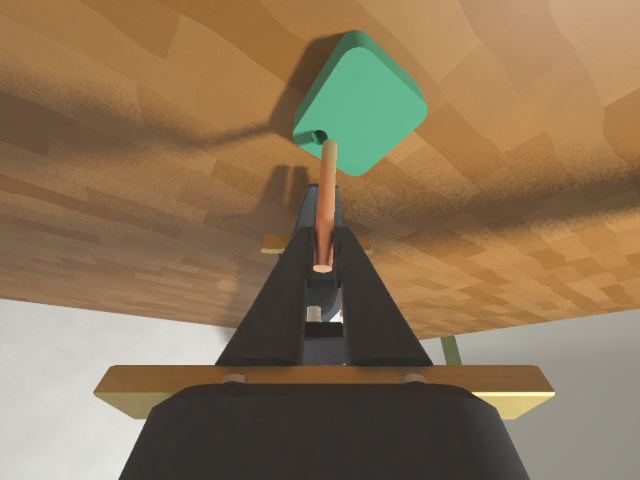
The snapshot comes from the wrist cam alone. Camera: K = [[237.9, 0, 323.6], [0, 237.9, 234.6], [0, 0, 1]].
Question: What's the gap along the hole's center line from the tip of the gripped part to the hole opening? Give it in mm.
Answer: 11.3 mm
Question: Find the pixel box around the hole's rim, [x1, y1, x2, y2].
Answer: [310, 129, 327, 144]
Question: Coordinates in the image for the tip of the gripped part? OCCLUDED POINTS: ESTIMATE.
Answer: x=329, y=145
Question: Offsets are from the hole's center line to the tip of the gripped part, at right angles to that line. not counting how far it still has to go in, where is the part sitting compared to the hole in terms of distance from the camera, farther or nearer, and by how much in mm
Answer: nearer, 3.3 mm
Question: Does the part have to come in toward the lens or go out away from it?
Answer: out
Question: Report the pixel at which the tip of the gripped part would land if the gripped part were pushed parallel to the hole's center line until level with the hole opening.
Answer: x=329, y=132
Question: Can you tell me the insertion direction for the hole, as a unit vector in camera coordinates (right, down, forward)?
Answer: [0.01, -0.85, 0.53]
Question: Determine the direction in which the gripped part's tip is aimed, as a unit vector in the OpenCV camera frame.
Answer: [0.05, -0.87, 0.50]
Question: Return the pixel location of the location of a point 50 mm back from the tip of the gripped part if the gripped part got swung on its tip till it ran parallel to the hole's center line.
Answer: x=329, y=216
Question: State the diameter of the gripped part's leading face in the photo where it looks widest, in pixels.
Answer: 14 px
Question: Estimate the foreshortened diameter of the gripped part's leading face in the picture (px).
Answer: 12 px
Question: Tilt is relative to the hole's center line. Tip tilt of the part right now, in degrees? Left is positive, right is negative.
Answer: -2°
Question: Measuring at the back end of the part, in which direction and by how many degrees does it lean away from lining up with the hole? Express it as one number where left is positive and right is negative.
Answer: +2°
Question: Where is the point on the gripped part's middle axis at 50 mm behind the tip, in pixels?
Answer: x=325, y=218
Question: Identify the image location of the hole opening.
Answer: x=319, y=137
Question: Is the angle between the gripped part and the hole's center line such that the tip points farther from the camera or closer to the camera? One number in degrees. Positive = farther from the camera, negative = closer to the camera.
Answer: -2
